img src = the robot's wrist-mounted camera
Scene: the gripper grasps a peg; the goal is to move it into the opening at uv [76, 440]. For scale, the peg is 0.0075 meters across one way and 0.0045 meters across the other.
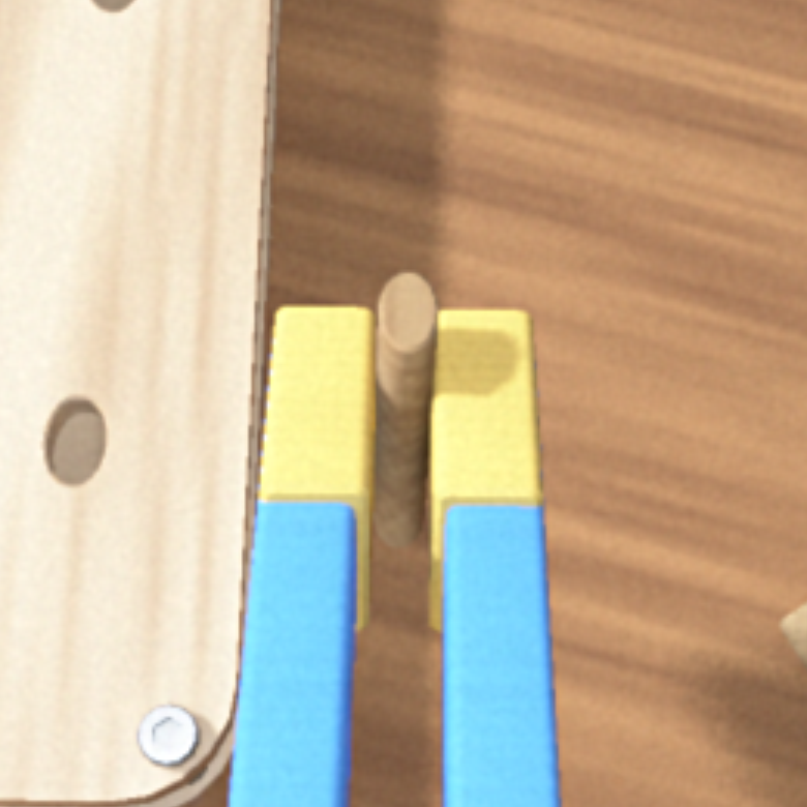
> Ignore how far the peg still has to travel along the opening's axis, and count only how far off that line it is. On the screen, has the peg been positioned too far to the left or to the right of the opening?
It has been positioned too far to the right.

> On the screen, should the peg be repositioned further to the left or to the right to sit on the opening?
It should be repositioned further to the left.

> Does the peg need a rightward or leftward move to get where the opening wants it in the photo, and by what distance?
Leftward, 25.8 mm

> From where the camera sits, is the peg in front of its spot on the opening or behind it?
in front

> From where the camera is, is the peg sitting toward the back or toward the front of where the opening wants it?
front

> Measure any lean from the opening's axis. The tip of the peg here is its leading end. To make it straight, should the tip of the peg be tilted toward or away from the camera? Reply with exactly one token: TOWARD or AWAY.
AWAY

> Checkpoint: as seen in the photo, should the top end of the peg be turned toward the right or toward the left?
left
